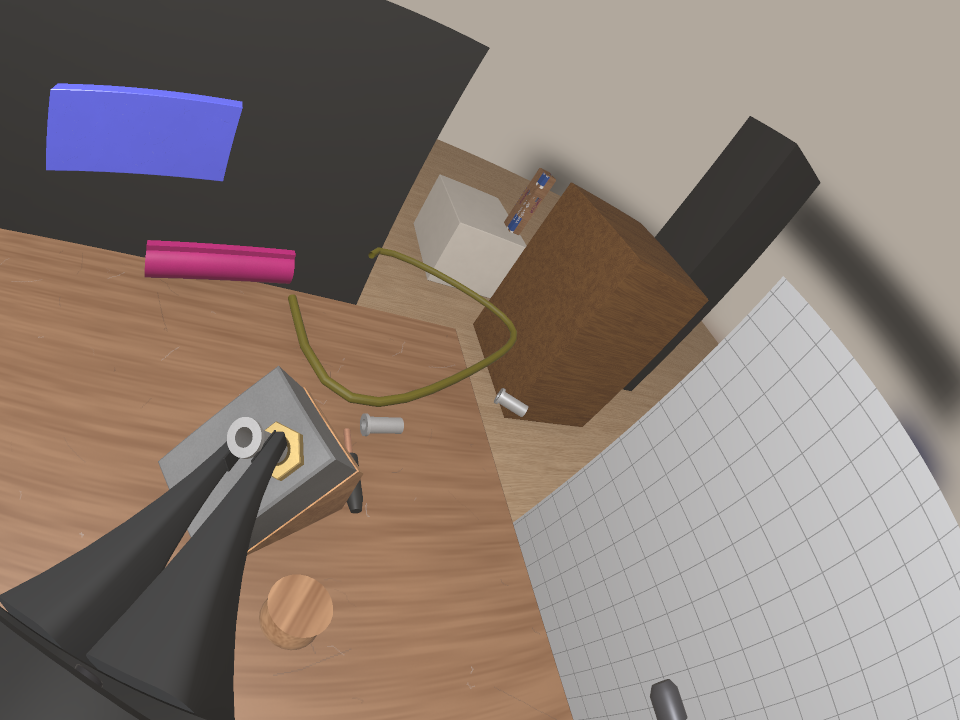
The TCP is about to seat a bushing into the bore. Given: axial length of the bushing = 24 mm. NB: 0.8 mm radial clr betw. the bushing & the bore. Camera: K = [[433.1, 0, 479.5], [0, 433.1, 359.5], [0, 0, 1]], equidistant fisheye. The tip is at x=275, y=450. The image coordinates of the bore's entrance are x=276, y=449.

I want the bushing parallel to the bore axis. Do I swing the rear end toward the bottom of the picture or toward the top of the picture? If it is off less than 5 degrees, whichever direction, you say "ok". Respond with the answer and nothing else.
ok
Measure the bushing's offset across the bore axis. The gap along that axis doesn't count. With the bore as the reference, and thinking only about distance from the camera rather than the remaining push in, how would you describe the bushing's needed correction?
Further from the camera
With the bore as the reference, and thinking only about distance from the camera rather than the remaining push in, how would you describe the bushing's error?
Closer to the camera than the target
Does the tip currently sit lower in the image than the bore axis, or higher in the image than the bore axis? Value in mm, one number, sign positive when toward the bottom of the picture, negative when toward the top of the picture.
+0.1
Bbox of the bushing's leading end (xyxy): [264, 436, 287, 463]
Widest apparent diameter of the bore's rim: 30 px
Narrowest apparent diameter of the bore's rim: 26 px
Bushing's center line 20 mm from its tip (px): x=249, y=439
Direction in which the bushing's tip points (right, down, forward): [0.00, 0.35, 0.94]
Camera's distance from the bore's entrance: 16.7 cm
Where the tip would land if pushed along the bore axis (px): x=278, y=451
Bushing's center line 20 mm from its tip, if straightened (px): x=249, y=437
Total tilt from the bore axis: 2 degrees
